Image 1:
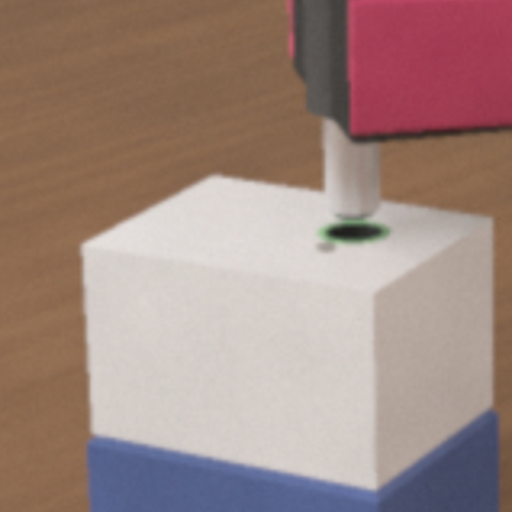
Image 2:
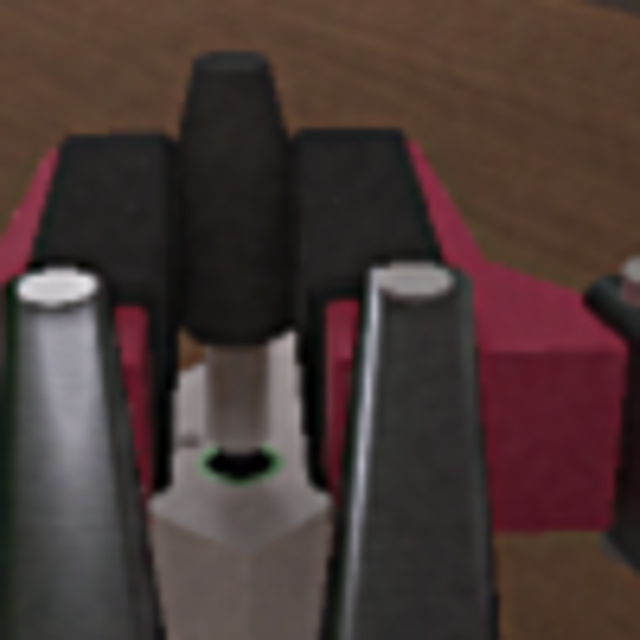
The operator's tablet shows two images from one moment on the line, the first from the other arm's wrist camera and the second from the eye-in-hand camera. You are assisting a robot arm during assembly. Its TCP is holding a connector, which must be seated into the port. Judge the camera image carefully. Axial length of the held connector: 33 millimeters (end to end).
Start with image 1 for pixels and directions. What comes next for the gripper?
It's lined up and straight, so slide it straight in.
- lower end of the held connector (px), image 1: (353, 214)
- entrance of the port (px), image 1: (353, 232)
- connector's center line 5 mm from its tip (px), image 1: (352, 165)
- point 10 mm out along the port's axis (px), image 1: (352, 134)
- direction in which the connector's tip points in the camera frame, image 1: [0.03, 0.90, 0.43]
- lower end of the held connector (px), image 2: (238, 443)
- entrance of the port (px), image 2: (240, 462)
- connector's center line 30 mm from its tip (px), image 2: (231, 100)
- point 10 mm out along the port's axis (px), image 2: (238, 357)
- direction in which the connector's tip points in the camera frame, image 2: [0.03, 0.95, 0.32]
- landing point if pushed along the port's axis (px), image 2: (239, 462)
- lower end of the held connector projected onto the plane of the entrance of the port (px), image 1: (353, 232)
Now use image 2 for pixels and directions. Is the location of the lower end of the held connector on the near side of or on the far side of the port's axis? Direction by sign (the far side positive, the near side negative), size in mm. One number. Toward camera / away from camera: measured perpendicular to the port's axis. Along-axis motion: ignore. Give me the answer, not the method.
0
